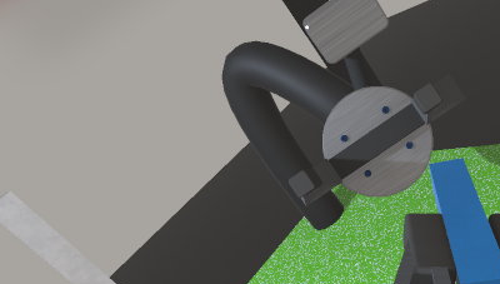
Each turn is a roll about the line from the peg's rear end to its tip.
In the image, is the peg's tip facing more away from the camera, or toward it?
Away

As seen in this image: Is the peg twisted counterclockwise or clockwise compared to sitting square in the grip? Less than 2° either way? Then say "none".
Counterclockwise

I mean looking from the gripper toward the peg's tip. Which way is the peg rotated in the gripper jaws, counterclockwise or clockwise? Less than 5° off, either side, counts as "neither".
Counterclockwise

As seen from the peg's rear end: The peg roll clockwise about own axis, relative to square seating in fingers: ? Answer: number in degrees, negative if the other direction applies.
-12

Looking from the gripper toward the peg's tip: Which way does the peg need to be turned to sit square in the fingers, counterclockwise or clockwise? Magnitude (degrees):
12° clockwise
